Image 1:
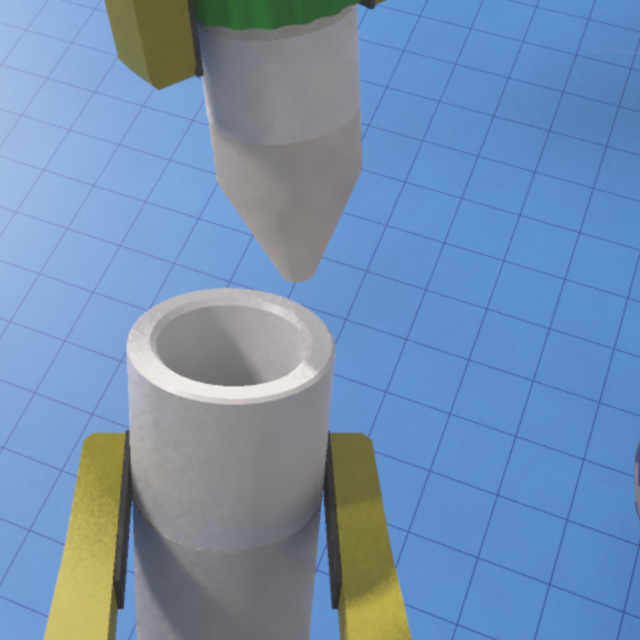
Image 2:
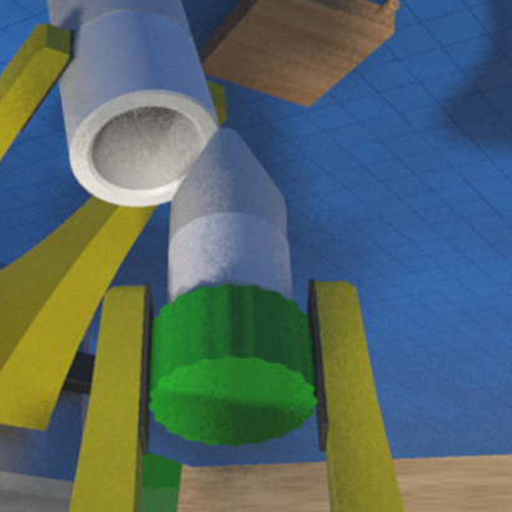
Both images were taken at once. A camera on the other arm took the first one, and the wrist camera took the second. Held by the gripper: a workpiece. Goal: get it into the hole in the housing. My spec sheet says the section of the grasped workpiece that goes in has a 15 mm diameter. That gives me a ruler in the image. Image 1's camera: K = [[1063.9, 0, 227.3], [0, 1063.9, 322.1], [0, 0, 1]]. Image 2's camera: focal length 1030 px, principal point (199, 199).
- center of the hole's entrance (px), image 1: (231, 339)
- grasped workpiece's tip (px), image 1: (298, 272)
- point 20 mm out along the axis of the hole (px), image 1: (236, 163)
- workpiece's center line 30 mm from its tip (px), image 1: (275, 15)
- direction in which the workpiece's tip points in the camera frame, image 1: [0.11, 0.76, 0.64]
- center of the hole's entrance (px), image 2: (147, 152)
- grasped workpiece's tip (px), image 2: (225, 137)
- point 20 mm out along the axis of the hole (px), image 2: (170, 254)
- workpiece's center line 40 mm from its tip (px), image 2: (232, 384)
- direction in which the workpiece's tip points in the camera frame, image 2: [0.00, -0.73, 0.68]
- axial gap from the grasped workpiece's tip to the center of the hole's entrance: 3.3 mm
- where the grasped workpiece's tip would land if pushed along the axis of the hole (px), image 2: (221, 122)
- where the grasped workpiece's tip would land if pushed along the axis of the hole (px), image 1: (296, 297)
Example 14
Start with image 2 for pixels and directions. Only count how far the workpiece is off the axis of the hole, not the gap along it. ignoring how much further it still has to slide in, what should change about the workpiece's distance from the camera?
make it farther
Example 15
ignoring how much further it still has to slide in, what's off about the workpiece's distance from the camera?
it's too close
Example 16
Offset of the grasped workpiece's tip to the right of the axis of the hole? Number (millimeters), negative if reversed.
11.2
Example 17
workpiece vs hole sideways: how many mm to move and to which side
11.2 mm, left
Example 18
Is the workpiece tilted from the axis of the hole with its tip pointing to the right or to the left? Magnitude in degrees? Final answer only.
right, 11°
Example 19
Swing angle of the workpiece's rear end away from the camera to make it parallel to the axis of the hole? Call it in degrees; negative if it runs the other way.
-1
